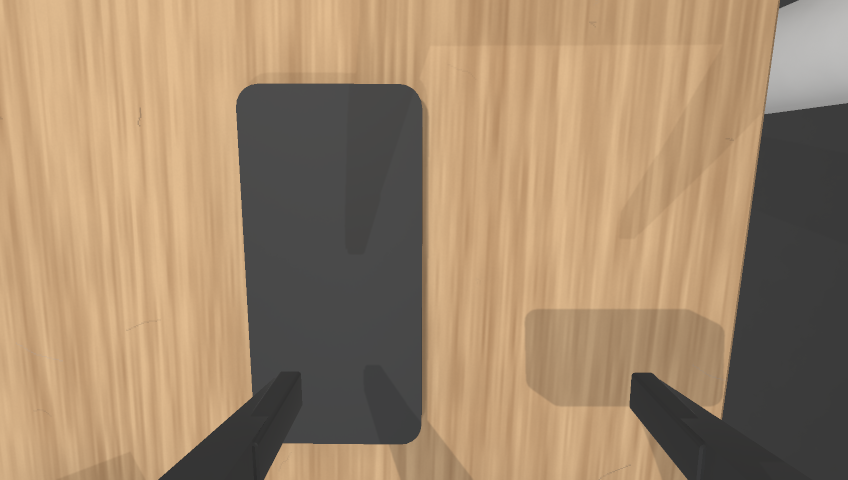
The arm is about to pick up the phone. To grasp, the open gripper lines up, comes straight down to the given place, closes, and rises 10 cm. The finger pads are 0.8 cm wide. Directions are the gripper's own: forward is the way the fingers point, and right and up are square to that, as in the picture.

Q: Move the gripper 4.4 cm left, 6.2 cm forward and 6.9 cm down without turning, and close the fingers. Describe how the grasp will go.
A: The fingers miss it, and close on air.

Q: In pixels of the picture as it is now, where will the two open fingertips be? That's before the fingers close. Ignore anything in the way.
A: [242, 472] and [456, 473]

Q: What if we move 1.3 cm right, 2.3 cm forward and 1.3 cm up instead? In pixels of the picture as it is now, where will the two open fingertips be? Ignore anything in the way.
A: [360, 319] and [645, 319]

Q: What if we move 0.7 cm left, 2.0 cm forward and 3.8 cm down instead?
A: [302, 468] and [578, 469]
